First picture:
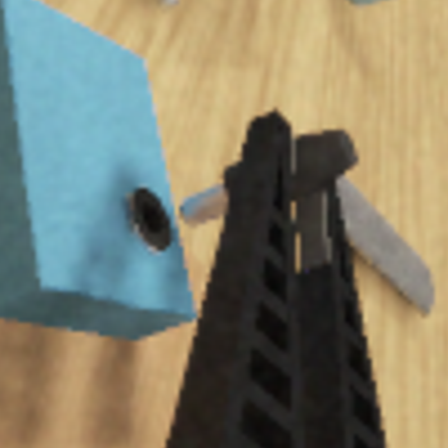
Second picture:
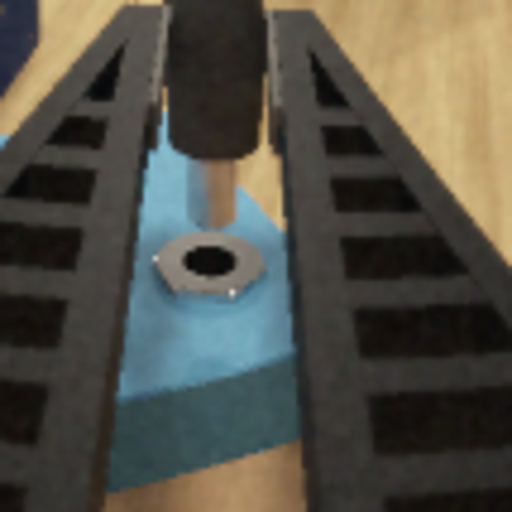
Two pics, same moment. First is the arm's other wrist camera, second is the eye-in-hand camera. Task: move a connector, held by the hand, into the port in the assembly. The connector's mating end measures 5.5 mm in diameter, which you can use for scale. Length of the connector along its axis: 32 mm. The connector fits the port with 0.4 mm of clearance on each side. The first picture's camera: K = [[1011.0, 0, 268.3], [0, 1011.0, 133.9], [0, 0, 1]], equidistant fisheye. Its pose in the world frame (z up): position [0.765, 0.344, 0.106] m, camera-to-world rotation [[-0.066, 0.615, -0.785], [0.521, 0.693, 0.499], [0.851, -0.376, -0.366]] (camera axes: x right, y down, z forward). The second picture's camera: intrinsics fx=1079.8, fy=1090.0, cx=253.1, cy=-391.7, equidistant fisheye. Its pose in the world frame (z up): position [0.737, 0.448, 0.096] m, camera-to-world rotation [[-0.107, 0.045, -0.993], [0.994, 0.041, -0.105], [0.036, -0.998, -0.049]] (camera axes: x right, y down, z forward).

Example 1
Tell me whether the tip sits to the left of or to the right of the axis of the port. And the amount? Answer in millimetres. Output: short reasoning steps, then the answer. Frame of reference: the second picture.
Tip at [211, 220], port at [210, 261]
Gap along the axis ≈ 7.7 mm
Pushed straight in, it lands at [210, 273]
Its miss has a component of 0.4 px to the right
Scale that way ≈ 8.8 px/mm
Offset = 0.4 / 8.8 = 0.0 mm
Answer: 0.0 mm

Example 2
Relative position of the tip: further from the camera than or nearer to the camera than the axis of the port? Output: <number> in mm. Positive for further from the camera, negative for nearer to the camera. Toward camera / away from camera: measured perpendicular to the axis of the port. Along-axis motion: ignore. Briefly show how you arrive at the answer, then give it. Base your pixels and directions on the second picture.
The second picture: tip at [211, 220], port at [210, 261]
The first picture: tip at [186, 214], port at [152, 218]
Let g be the gap along the axis, d the offset away from the second picture's camera, and s the offset to the right in the second picture
s ≈ 0.0 mm
In the second picture it looks 4.7 mm out along the axis: 0.8 g + 0.6 d = 4.7
In the first picture it looks 1.6 mm across the axis (down is positive): -0.66 d + 0.75 s = 1.6
Solving: g = 7.7 mm, d = -2.4 mm
Answer: -2.4
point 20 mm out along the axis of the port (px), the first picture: [245, 179]
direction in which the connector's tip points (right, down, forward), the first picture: [-0.85, 0.37, 0.37]
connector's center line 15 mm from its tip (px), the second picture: [215, 106]
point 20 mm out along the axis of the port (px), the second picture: [213, 116]
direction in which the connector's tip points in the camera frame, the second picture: [-0.04, 1.00, 0.05]
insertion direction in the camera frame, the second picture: [-0.04, 1.00, 0.05]
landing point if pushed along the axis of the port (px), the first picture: [151, 228]
